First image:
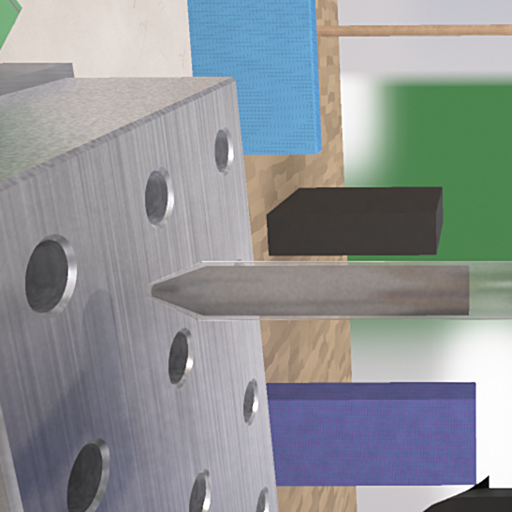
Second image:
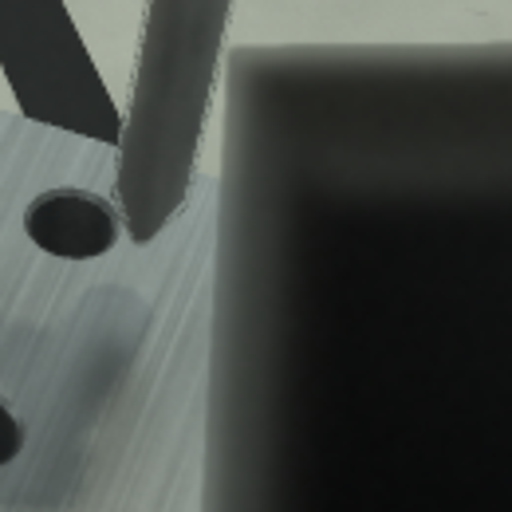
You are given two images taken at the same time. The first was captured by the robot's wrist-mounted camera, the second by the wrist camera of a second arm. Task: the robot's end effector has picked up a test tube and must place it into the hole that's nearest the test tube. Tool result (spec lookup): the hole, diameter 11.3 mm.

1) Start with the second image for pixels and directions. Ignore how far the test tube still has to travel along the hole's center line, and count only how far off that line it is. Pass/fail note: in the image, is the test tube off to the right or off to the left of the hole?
Off to the right
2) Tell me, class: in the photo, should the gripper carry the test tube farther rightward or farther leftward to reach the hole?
It should carry it farther leftward.
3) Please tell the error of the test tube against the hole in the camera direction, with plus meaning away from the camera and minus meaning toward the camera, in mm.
-9.6 mm
